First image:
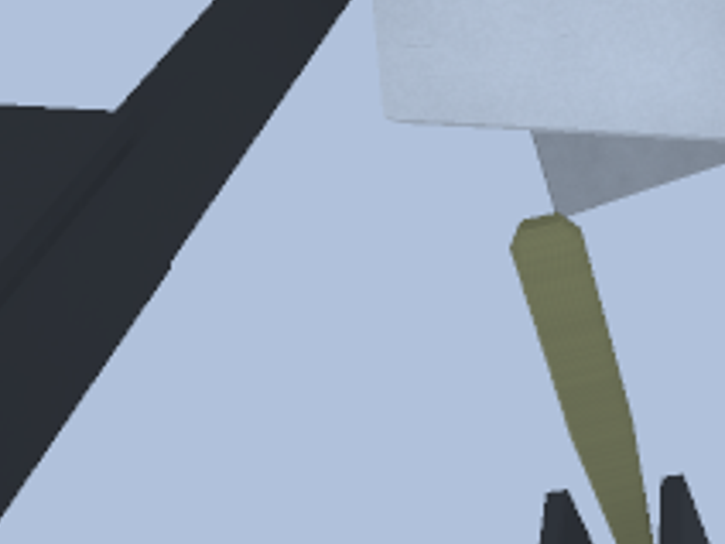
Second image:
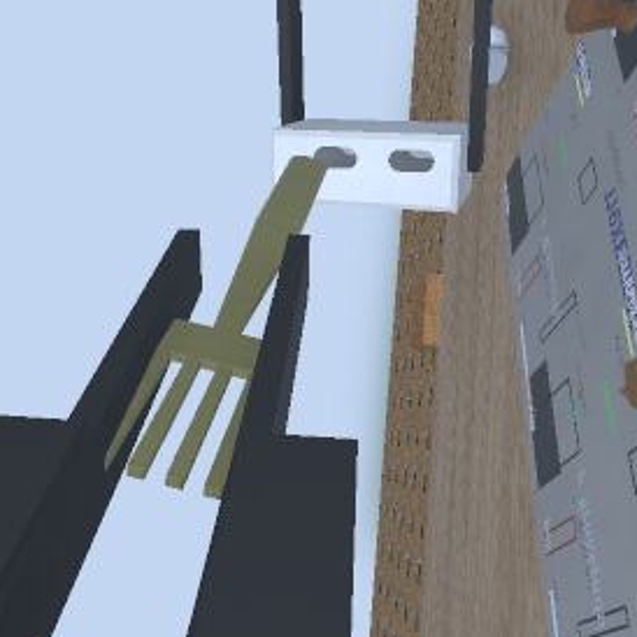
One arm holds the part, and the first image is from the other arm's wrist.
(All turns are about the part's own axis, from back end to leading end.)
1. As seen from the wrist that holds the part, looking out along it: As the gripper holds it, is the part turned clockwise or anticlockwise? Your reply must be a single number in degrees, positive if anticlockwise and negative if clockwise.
-9.6
